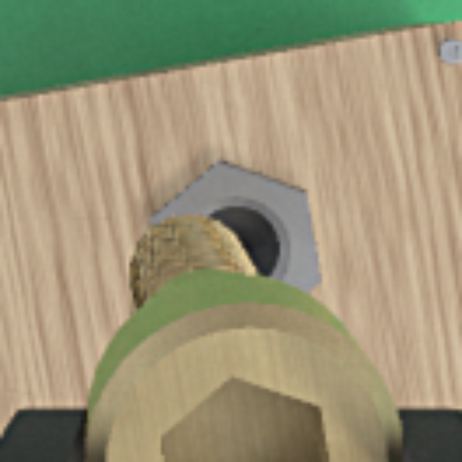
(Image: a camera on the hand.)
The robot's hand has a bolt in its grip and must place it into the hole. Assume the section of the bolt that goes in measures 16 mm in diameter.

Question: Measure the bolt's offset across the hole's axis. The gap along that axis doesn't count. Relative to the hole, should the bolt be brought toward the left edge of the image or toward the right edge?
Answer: It should be brought toward the right edge.
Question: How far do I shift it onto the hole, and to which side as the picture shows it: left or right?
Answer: 6 mm to the right
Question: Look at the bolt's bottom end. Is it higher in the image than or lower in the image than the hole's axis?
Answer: higher
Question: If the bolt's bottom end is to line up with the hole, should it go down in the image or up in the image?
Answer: down
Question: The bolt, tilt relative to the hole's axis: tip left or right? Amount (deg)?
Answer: left, 5°
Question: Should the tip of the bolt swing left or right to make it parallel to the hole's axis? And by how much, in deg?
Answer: right, 5°
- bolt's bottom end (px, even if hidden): [187, 270]
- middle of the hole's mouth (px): [236, 250]
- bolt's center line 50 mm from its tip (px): [213, 356]
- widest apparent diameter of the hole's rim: 88 px
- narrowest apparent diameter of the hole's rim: 87 px
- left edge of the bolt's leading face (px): [132, 271]
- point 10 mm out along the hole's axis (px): [236, 258]
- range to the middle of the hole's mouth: 28.8 cm
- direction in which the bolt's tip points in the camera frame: [-0.10, -0.08, 0.99]
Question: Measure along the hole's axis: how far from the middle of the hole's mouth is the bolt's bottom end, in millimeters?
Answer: Unclear from nearly end-on: roughly 68 to 97 mm. A look from the side would help.
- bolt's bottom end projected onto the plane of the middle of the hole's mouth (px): [203, 198]
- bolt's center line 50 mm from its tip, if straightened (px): [169, 350]
